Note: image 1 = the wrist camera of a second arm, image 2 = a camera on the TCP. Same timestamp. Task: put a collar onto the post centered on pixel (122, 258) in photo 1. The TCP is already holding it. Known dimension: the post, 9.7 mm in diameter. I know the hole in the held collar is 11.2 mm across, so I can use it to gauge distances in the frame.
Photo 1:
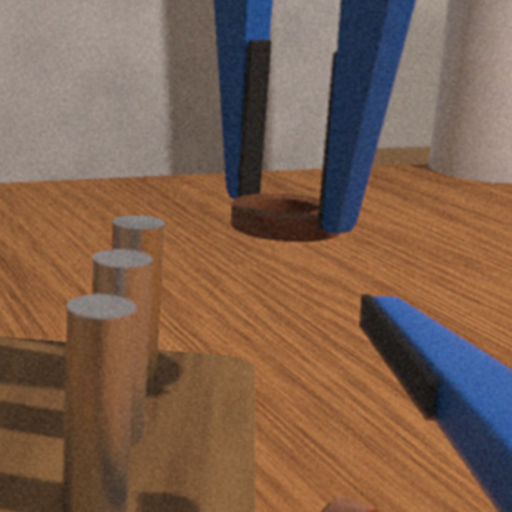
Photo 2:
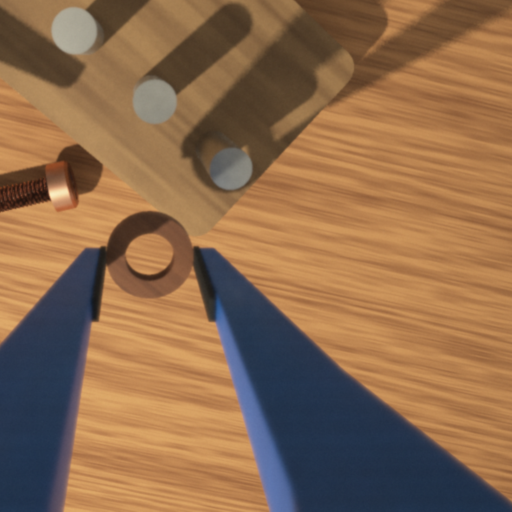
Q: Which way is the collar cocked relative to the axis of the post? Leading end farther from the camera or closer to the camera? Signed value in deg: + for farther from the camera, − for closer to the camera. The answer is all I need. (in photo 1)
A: -0.6
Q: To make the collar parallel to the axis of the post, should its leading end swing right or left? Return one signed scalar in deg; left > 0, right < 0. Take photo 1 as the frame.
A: 0.8
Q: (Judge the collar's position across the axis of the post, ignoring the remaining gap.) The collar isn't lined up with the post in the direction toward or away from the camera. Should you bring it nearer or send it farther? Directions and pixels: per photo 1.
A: Nearer
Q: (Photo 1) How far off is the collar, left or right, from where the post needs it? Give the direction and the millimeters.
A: 27.3 mm right
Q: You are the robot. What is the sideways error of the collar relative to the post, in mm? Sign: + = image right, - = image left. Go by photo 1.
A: +27.3 mm
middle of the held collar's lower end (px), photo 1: (285, 227)
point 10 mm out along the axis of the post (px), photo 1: (125, 198)
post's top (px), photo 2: (154, 101)
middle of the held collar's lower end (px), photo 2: (149, 251)
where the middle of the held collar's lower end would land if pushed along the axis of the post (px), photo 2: (149, 250)
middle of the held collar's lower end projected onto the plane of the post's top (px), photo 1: (285, 234)
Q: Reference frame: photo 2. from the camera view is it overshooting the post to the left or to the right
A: to the left
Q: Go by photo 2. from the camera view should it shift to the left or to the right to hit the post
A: to the right
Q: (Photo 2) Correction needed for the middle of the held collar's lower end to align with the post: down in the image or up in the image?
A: up
